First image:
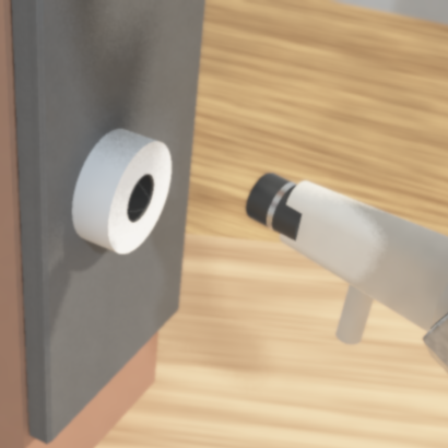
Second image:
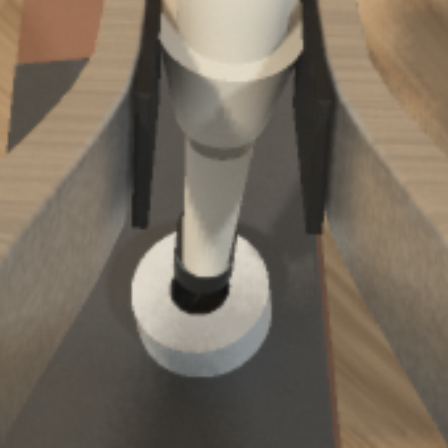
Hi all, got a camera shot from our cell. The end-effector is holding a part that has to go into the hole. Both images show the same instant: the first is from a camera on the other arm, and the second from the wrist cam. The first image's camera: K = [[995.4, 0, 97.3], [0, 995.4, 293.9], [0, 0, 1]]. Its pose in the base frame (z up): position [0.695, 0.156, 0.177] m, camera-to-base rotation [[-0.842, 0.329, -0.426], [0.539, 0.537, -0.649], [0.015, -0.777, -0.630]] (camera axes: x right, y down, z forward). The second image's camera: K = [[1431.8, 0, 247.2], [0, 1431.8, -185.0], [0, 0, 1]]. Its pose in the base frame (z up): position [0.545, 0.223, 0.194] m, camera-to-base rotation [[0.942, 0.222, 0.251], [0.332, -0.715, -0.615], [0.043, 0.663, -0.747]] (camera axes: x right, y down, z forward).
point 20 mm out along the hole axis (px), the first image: (241, 236)
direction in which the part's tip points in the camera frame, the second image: [-0.09, 0.76, 0.64]
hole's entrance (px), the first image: (140, 198)
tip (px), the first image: (260, 194)
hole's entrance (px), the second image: (199, 287)
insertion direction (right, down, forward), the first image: [-0.83, -0.36, 0.43]
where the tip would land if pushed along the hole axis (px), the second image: (217, 353)
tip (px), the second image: (202, 268)
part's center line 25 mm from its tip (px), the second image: (216, 154)
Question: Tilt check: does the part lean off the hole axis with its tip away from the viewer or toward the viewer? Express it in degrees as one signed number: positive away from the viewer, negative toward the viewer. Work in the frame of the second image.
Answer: 0
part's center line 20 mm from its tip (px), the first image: (369, 250)
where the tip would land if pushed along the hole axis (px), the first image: (136, 150)
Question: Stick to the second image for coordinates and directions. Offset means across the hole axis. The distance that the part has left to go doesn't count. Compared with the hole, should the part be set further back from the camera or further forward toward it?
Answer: Further back
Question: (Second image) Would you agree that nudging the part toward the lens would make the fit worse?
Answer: Yes
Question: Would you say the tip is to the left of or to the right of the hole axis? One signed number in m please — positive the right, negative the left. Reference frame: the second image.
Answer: 0.0009
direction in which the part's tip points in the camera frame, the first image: [-0.73, -0.46, 0.51]
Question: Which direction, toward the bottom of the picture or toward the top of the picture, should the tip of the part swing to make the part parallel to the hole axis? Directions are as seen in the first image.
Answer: down
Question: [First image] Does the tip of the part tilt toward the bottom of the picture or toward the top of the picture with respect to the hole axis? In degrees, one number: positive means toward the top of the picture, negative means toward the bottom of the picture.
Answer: 7
